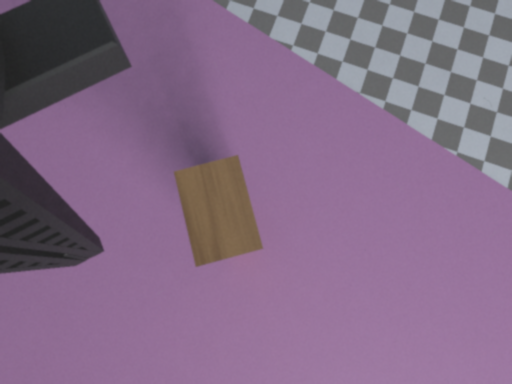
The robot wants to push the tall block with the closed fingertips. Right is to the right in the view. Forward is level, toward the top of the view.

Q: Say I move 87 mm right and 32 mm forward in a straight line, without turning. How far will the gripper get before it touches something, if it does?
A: About 34 mm
